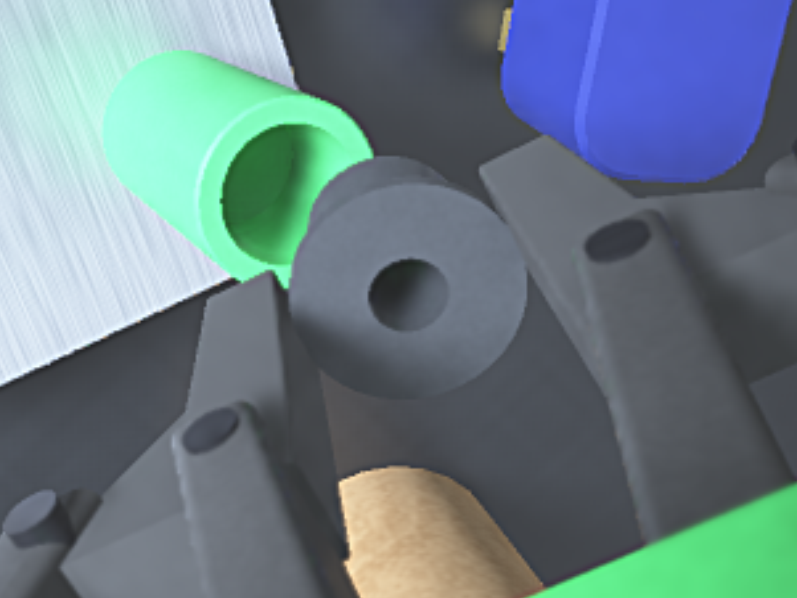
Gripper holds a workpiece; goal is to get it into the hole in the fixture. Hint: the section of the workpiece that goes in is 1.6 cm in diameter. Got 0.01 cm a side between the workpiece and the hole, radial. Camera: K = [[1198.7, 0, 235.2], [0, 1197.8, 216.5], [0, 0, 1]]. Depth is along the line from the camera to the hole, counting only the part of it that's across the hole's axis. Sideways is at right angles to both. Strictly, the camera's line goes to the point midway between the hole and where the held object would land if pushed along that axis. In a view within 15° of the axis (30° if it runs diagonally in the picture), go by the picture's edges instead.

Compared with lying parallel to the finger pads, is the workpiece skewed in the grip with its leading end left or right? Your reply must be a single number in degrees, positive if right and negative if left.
0

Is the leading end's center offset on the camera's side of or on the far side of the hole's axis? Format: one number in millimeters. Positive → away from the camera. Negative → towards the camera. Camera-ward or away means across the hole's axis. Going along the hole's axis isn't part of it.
5

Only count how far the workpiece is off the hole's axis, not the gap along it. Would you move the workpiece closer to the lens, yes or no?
Yes

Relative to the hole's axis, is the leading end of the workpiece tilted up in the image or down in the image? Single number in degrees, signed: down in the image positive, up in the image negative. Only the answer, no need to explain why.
-15

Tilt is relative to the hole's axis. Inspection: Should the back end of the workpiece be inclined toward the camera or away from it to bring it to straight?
The back end should be inclined 14° away from the camera.

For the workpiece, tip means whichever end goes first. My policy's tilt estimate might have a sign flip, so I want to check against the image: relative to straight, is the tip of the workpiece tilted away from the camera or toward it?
The tip is tilted away from the camera.

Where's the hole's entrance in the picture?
(289, 195)

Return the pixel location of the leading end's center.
(384, 229)

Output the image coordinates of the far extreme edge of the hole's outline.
(344, 226)

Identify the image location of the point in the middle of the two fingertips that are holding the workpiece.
(394, 258)

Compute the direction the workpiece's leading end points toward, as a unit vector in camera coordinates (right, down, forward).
[-0.02, -0.37, 0.93]

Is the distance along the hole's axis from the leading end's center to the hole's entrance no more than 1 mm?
no

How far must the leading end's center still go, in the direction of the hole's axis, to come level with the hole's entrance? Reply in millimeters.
12 mm

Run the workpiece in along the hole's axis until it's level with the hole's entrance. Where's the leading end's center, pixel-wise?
(334, 201)
